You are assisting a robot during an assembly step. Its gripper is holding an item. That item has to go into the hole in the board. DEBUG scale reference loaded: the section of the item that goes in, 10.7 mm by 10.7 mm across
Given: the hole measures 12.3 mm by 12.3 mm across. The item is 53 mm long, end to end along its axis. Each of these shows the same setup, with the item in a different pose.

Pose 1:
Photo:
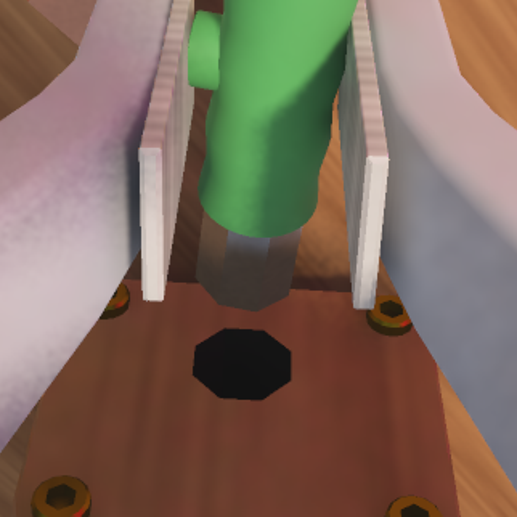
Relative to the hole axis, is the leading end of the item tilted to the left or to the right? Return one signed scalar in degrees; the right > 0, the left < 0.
-4
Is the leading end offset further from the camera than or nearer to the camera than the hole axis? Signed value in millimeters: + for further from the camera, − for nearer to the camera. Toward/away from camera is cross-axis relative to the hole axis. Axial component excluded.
-5
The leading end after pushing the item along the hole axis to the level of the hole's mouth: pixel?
(237, 389)

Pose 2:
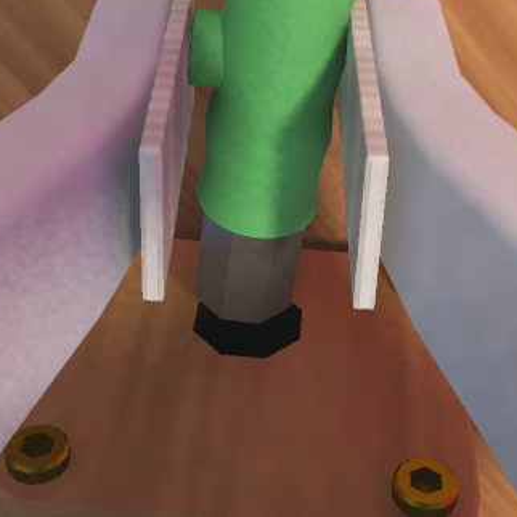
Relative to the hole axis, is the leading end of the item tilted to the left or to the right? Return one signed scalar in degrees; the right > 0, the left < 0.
-6
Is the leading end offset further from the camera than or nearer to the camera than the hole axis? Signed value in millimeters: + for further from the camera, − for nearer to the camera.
-3
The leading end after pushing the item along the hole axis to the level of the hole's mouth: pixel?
(241, 334)
